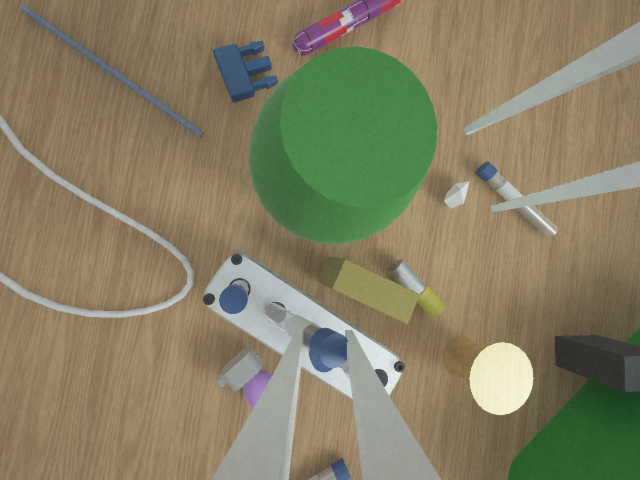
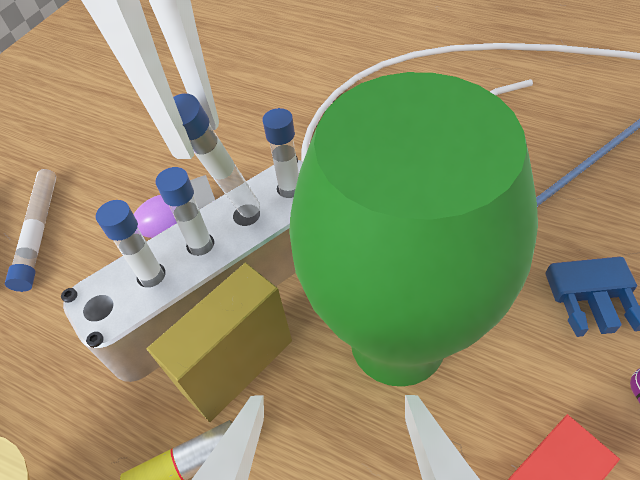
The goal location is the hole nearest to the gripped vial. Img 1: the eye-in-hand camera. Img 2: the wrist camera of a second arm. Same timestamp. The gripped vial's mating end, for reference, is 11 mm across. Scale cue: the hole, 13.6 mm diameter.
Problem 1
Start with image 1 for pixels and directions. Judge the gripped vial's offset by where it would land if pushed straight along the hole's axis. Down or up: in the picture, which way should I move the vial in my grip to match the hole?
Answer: down

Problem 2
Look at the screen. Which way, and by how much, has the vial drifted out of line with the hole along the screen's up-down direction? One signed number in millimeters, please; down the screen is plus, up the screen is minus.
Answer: -1.3 mm

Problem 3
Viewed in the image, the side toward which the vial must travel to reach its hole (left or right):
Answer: Right

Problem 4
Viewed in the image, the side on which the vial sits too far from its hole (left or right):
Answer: Left

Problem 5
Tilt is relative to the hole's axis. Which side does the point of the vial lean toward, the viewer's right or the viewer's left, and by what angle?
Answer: The viewer's left, 15°

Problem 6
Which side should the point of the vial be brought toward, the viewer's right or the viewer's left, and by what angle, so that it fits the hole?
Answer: The viewer's right, 15°

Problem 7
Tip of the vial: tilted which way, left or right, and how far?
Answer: 15° to the left
